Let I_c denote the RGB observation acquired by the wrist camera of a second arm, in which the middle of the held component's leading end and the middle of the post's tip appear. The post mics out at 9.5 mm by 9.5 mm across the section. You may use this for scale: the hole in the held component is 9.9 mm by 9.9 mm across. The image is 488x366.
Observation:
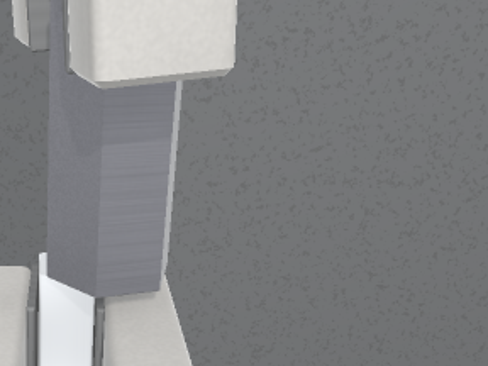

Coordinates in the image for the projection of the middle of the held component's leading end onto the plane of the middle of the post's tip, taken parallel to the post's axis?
[108, 272]

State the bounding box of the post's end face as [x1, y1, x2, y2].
[38, 252, 96, 275]

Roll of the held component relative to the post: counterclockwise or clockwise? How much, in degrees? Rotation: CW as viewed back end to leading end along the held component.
Counterclockwise, 13 deg

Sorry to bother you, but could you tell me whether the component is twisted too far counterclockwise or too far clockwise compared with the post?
Counterclockwise

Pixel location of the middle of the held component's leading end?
[108, 271]

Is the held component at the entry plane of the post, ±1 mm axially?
Yes

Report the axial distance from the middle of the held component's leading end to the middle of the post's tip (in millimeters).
0.2 mm

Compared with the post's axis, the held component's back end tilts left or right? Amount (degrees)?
0 deg

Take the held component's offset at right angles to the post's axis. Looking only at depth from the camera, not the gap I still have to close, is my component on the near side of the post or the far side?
It's on the near side.

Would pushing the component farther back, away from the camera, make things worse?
No

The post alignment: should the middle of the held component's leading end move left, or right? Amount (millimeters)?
Left, 7.2 mm

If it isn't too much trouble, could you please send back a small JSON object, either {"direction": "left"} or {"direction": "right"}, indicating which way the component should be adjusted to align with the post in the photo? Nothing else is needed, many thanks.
{"direction": "left"}

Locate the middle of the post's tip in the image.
[66, 263]
